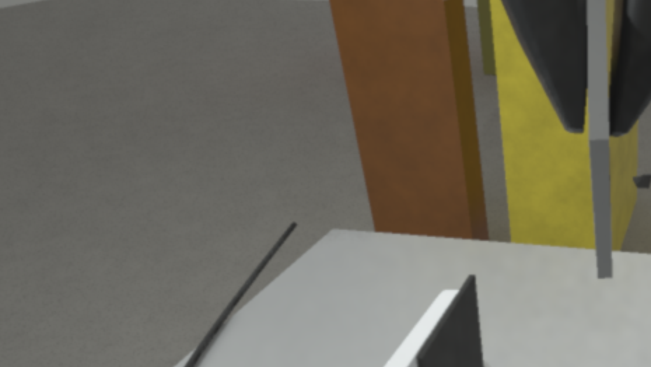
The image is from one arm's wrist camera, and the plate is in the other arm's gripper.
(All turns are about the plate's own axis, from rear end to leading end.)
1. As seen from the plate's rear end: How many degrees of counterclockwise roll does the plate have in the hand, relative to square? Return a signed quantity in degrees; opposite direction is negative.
-9
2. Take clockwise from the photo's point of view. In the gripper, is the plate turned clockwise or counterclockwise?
Counterclockwise
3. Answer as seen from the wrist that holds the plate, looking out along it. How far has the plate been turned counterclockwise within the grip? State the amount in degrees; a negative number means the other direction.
-9
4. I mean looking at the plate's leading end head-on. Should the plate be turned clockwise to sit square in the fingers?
Yes
